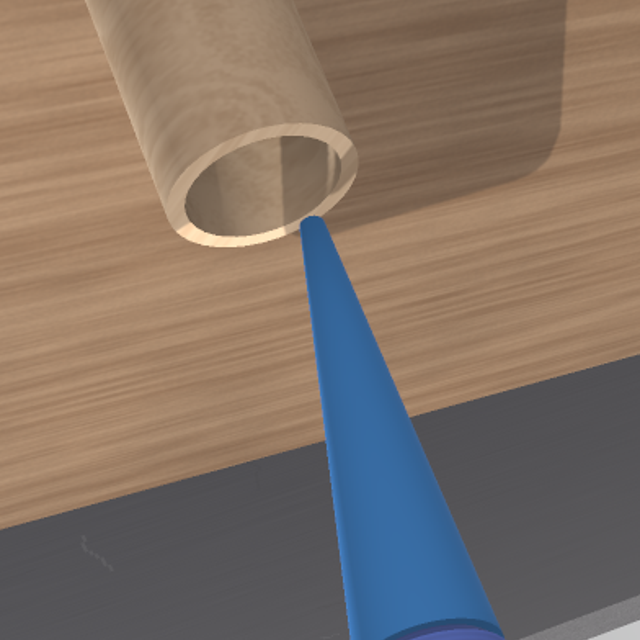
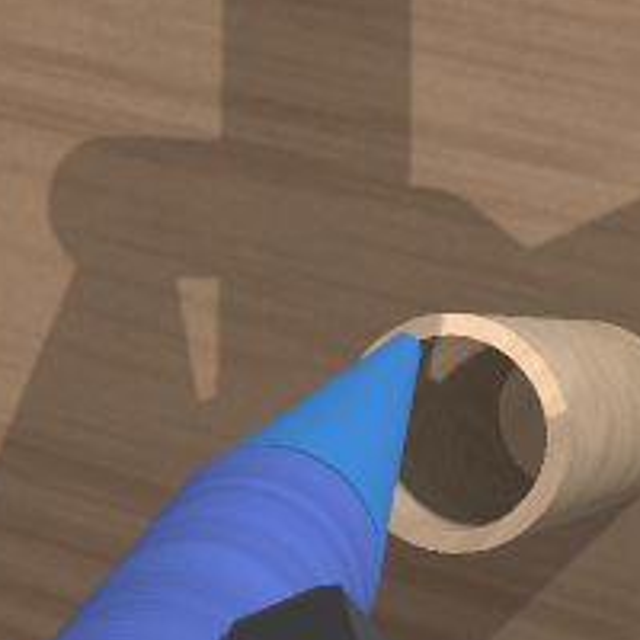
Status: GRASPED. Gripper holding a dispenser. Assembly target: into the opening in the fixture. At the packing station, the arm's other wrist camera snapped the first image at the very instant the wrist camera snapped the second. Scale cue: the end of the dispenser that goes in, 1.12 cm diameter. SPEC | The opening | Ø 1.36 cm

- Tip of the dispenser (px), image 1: (312, 225)
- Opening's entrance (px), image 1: (264, 188)
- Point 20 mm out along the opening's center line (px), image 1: (347, 395)
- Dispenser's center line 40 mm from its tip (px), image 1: (419, 617)
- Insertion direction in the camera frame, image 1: [-0.38, -0.89, 0.25]
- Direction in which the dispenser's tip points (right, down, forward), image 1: [-0.27, -0.83, 0.48]
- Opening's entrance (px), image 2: (451, 432)
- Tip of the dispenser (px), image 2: (405, 348)
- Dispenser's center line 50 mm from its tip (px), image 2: (246, 592)
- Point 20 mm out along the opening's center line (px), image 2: (370, 443)
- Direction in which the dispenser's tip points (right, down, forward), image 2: [0.27, -0.11, 0.96]
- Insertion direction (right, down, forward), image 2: [0.38, 0.12, 0.92]
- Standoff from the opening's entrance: 1.4 mm
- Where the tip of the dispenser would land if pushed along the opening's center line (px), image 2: (410, 348)
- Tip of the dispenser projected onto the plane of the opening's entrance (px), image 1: (306, 212)

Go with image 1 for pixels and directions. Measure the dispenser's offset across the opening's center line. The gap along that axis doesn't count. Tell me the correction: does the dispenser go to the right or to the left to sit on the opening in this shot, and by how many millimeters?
To the left, 2.6 millimeters

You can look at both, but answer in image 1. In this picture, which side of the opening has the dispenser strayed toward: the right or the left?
It has strayed toward the right.

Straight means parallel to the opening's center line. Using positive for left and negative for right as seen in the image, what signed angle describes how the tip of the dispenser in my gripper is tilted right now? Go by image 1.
-5°

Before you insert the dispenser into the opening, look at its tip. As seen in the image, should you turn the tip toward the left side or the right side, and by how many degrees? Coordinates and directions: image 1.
The left side, 5 degrees

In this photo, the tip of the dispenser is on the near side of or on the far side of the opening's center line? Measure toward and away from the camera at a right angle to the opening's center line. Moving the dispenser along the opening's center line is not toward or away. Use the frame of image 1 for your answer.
Far side

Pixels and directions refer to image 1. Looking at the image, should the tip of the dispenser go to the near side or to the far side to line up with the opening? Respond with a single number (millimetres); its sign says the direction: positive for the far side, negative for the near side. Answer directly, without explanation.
-6.0

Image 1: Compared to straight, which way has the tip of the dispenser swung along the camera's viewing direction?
Away from the camera
